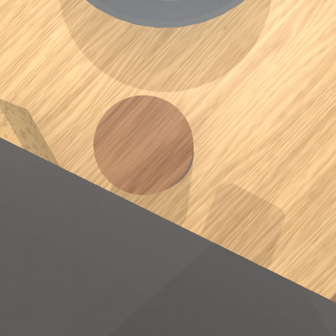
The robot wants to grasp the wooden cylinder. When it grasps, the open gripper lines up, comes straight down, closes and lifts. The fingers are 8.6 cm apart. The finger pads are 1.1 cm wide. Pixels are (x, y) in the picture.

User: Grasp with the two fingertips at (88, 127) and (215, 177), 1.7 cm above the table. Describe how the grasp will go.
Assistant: It's held firmly, and lifts cleanly.
